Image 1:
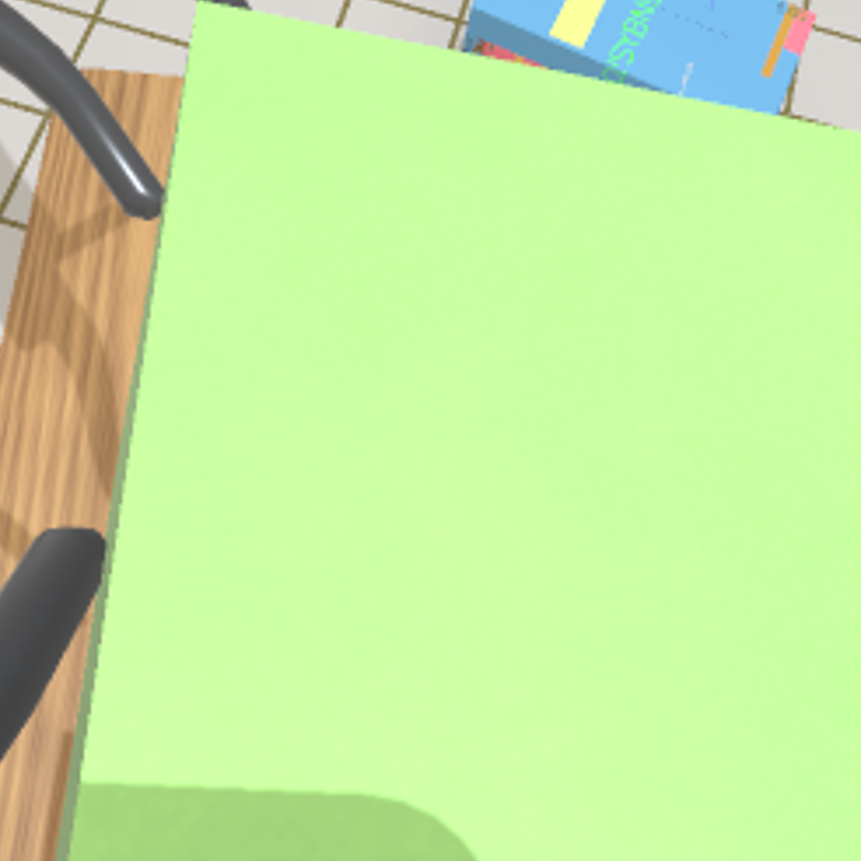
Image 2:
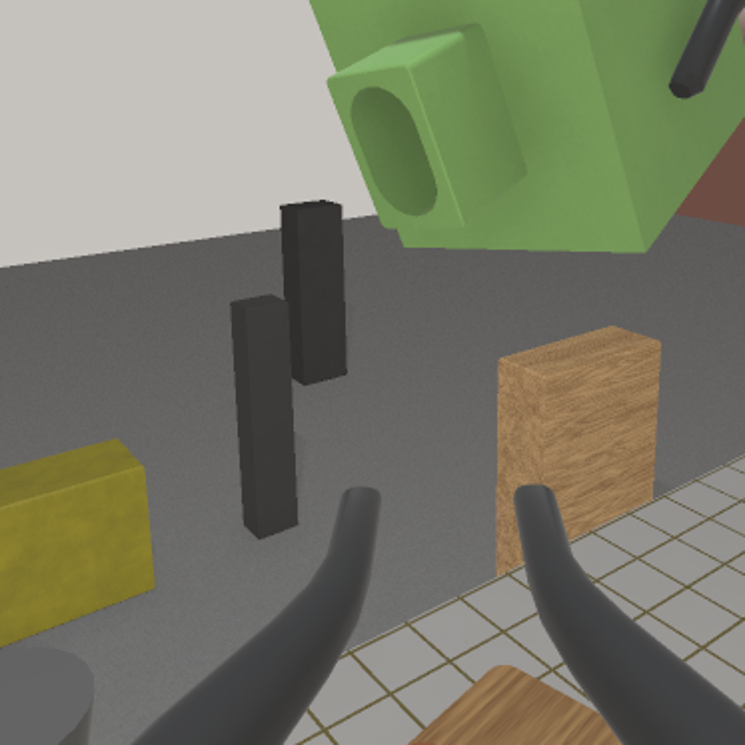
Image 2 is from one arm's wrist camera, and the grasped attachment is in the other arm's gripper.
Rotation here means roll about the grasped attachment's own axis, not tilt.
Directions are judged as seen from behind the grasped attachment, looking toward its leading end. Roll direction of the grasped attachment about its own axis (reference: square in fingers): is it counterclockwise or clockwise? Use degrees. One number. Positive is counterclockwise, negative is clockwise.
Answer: -15

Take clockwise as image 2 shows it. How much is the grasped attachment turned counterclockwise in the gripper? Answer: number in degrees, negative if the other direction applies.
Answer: 15
